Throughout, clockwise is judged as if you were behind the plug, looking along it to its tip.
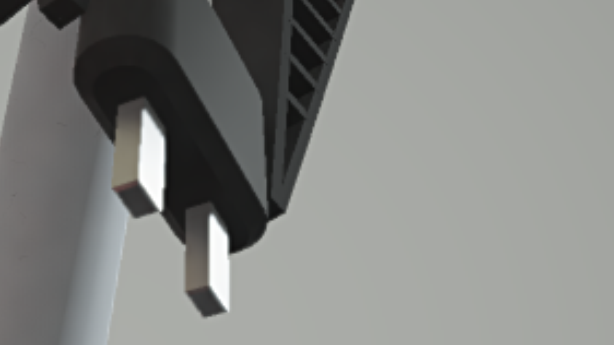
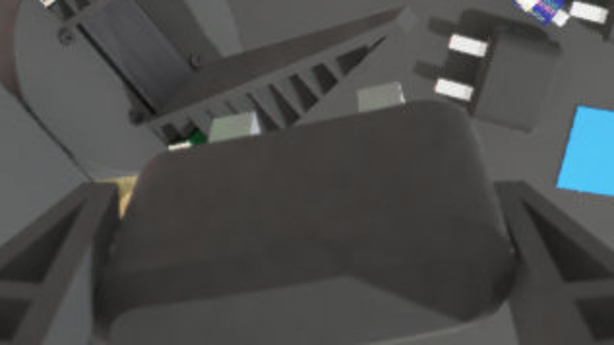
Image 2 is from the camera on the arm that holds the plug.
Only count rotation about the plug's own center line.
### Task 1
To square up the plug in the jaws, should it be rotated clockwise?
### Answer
yes
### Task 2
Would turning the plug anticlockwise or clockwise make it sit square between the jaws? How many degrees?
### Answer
13 deg clockwise
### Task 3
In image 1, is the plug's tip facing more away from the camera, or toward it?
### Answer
toward
